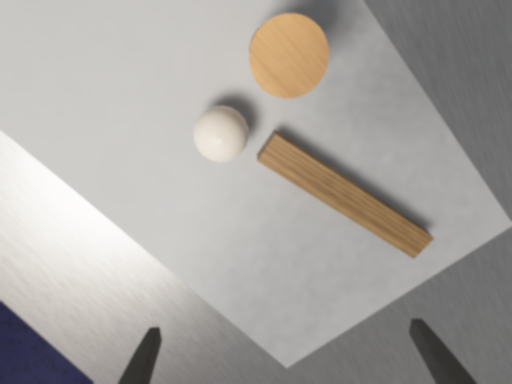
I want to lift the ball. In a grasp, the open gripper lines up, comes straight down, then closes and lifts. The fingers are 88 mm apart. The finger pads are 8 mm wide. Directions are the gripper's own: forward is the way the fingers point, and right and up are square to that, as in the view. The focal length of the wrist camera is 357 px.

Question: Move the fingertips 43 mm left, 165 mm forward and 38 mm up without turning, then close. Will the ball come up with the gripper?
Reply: No
